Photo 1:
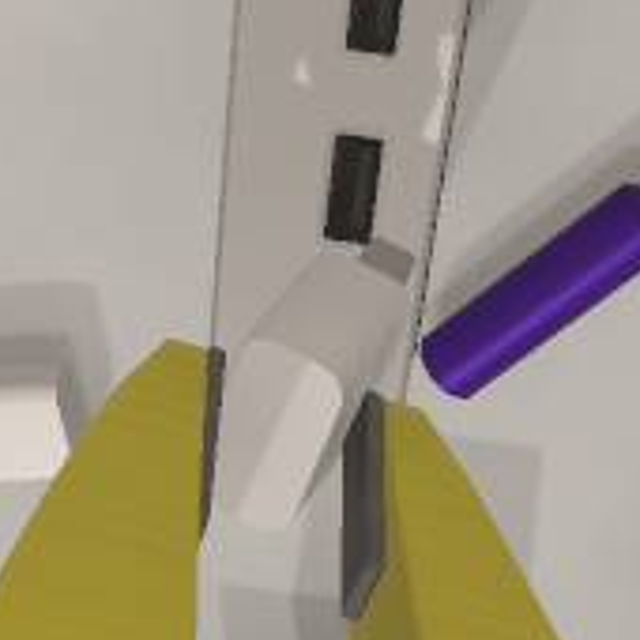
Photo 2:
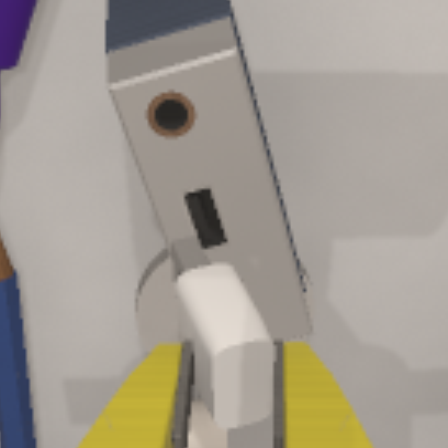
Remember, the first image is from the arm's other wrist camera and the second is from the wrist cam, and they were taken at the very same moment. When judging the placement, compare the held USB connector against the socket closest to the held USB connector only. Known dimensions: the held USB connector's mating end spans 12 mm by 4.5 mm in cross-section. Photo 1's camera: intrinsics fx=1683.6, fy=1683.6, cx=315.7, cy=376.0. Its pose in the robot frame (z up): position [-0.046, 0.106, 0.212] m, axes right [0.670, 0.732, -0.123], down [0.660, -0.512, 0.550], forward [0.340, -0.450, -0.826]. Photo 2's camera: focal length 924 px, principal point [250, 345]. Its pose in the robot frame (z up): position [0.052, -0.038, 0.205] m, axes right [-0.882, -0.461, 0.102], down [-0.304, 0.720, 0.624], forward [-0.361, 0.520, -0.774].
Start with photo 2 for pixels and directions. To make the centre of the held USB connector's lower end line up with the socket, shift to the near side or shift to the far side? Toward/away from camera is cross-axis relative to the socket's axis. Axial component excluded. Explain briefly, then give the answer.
Photo 2: tip at [185, 266], socket at [205, 219]
Photo 1: tip at [375, 295], socket at [353, 189]
Let g be the gap along the axis, d the offset away from photo 2's camera, and s the offset to the right in photo 2
s ≈ -4.6 mm
In photo 2 it looks 7.5 mm out along the axis: 0.52 g + 0.85 d + 0.02 s = 7.5
In photo 1 it looks 9.5 mm out along the axis: 0.47 g - 0.88 d - 0.1 s = 9.5
Solving: g = 16.8 mm, d = -1.3 mm
=> far side
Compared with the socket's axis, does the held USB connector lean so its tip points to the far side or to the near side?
near side
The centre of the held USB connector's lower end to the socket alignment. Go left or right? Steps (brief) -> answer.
Tip at [185, 266], socket at [205, 219]
Gap along the axis ≈ 16.8 mm
Pushed straight in, it lands at [180, 215]
Its miss has a component of 24.5 px left
Scale that way ≈ 5.35 px/mm
Offset = 24.5 / 5.35 = 4.6 mm
=> right
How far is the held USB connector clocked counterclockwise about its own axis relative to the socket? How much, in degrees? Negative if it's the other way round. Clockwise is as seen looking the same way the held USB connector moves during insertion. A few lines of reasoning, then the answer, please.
Across its tip, its midline runs from [172, 268] to [197, 263]
Matched to the socket, that would run from [172, 271] to [197, 261]
So it's rolled about 13° clockwise
=> -13
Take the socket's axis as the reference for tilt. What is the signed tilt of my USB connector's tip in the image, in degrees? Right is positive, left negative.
-14°
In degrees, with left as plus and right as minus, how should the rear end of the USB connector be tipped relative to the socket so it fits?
+14°
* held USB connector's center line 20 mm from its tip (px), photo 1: [308, 381]
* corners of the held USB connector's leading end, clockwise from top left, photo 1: [376, 234], [418, 254], [374, 355], [333, 335]
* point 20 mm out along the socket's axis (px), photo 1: [330, 286]
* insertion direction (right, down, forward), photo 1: [0.12, -0.55, 0.83]
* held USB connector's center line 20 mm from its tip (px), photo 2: [221, 339]
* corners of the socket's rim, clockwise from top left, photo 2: [183, 194], [209, 187], [227, 242], [202, 249]
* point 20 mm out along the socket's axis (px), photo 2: [213, 280]
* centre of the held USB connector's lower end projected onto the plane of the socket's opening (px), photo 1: [390, 214]
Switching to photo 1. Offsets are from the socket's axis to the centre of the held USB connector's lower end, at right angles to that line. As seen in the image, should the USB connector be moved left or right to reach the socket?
Left
